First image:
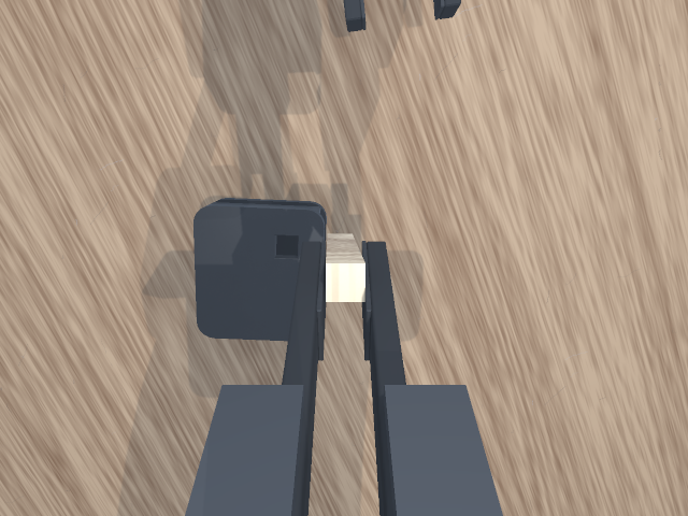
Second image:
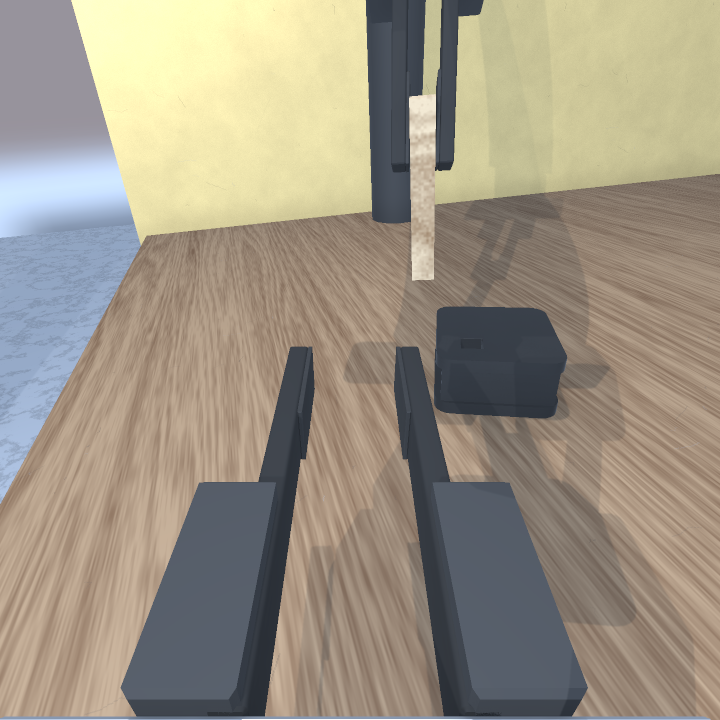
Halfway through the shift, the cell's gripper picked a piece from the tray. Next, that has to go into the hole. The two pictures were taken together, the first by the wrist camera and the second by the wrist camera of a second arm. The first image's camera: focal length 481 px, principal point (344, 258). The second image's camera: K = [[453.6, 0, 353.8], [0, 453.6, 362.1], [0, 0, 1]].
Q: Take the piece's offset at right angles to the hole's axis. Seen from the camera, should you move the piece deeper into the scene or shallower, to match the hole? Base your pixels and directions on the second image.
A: Deeper
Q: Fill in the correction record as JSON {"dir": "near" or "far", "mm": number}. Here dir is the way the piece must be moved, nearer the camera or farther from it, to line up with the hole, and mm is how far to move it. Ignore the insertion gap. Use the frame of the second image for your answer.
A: {"dir": "far", "mm": 13}
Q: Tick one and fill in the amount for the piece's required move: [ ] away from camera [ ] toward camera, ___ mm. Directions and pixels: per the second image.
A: Away from camera, 13 mm
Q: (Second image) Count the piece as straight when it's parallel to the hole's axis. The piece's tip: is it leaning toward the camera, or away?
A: away
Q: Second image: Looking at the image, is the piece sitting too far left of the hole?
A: Yes
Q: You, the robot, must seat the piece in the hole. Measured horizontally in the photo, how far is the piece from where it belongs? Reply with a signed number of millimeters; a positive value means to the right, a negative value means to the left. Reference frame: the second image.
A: -28 mm
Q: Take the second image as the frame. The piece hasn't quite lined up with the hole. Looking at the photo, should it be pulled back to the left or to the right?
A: It should be pulled back to the right.
